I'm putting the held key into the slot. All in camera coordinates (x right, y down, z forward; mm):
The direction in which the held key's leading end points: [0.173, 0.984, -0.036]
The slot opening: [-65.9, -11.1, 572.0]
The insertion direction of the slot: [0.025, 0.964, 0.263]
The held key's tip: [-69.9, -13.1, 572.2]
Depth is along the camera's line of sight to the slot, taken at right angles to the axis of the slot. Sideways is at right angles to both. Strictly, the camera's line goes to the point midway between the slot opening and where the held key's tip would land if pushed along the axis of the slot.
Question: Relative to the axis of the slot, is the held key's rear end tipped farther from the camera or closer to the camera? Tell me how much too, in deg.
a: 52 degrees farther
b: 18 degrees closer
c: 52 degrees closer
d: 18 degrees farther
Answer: d
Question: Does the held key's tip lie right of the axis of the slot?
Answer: No
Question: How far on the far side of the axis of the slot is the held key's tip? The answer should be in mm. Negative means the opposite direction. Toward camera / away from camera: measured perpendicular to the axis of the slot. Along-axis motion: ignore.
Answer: 1.2
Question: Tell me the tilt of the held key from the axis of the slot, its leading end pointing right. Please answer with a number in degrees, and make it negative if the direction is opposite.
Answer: 6
